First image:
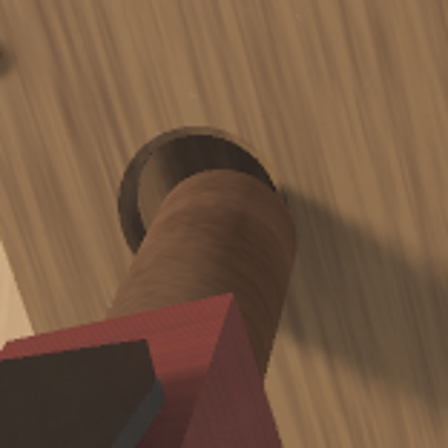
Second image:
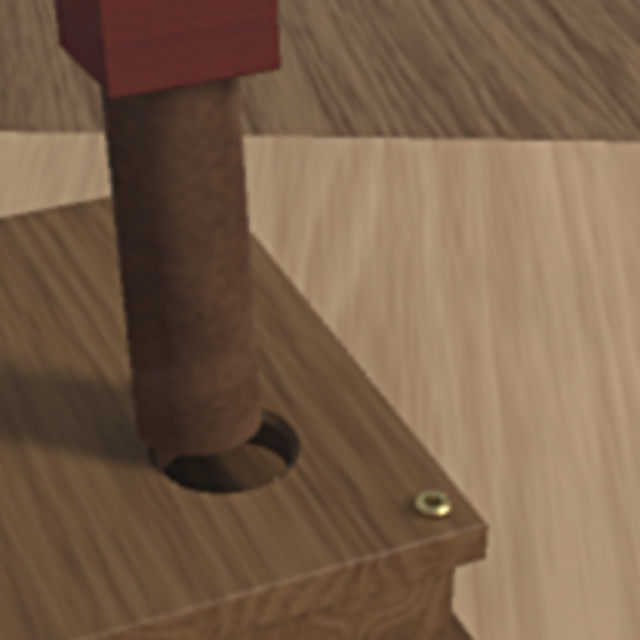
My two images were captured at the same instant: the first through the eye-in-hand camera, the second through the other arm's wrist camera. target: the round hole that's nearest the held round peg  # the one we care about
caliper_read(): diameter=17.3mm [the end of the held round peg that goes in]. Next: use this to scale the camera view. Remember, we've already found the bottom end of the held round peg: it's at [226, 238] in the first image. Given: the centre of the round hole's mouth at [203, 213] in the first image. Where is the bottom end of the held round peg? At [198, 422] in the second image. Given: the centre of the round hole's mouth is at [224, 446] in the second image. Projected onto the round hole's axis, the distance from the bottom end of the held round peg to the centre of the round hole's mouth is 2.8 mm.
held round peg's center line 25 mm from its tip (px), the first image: [198, 313]
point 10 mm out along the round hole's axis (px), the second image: [222, 387]
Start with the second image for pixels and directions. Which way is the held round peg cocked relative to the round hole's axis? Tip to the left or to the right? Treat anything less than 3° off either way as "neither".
neither
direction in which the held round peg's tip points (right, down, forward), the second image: [0.03, 0.86, 0.51]
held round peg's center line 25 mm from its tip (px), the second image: [184, 259]
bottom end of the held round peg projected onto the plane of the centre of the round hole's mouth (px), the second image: [199, 438]
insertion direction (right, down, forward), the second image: [-0.01, 0.81, 0.59]
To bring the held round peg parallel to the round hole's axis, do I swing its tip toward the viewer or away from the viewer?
away
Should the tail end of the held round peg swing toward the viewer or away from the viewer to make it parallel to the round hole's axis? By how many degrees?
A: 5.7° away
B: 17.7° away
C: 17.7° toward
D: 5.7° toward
D
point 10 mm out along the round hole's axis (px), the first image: [189, 231]
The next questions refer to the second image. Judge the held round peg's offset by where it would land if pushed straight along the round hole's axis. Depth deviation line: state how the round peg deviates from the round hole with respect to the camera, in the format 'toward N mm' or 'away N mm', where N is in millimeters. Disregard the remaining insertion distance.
away 2 mm
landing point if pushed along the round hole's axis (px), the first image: [230, 234]
